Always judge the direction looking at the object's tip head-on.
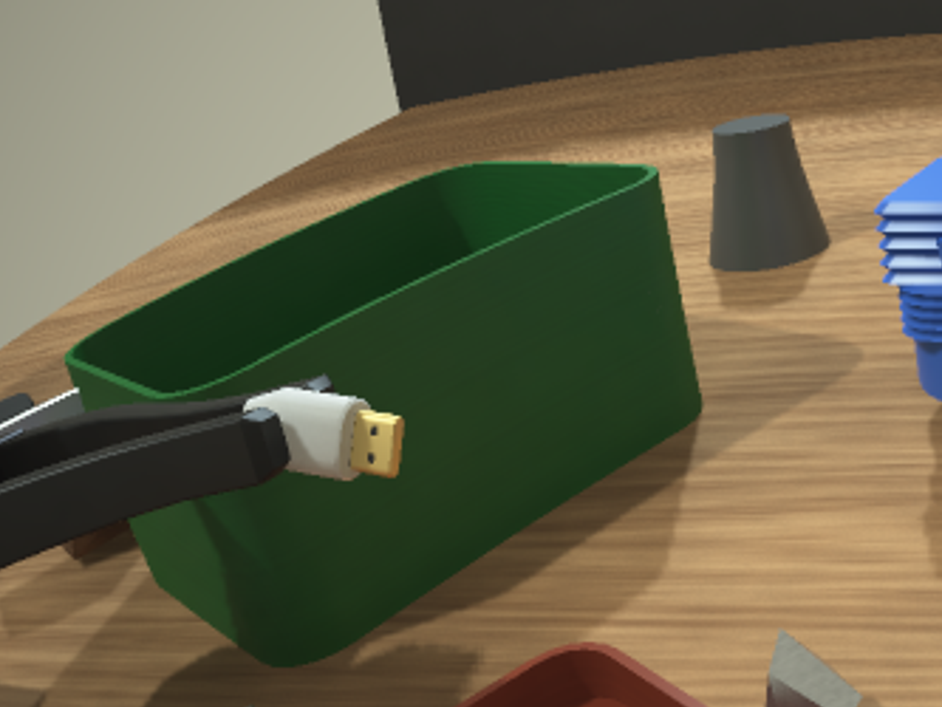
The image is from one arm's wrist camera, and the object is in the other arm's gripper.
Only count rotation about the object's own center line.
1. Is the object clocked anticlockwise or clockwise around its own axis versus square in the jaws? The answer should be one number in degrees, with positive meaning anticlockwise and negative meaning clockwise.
-15.8
